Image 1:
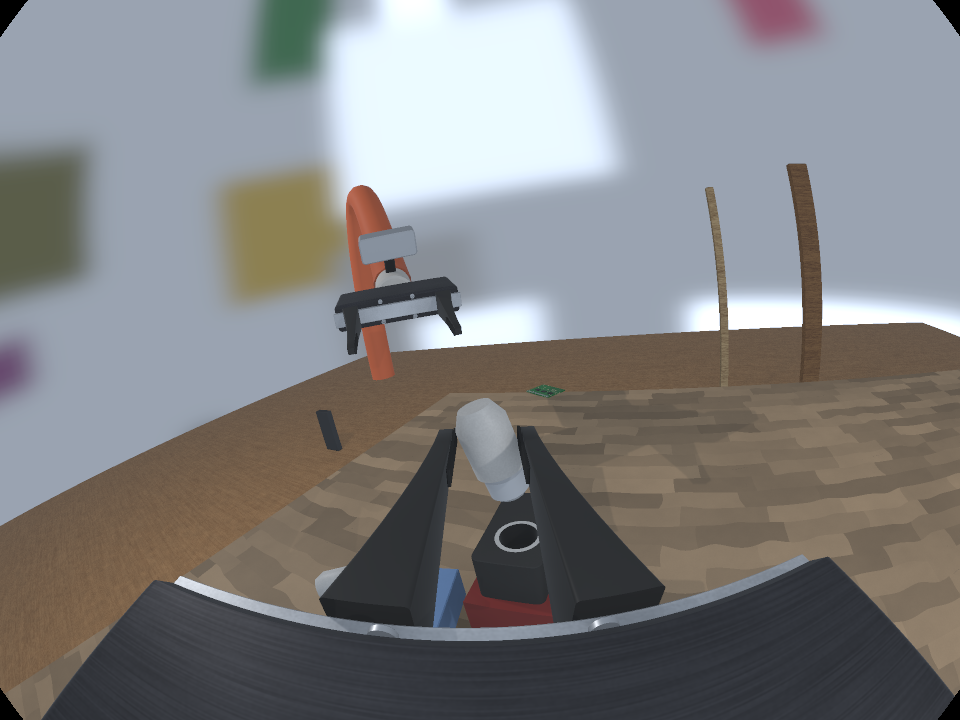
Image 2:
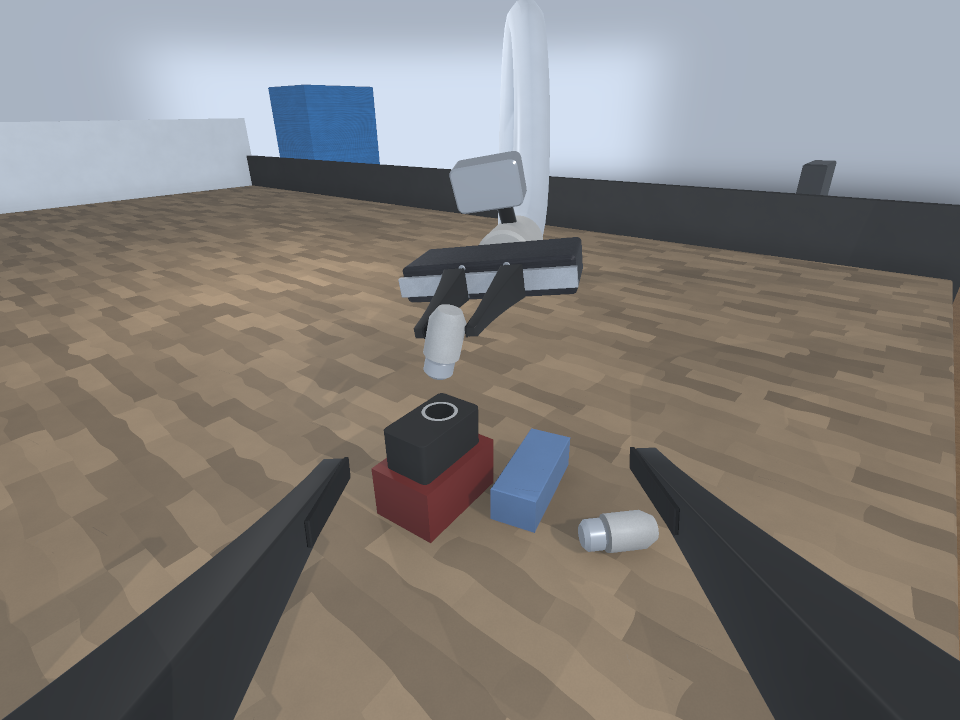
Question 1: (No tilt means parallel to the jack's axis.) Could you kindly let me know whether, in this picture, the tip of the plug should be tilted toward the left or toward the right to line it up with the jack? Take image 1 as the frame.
The tip should be tilted toward the left.
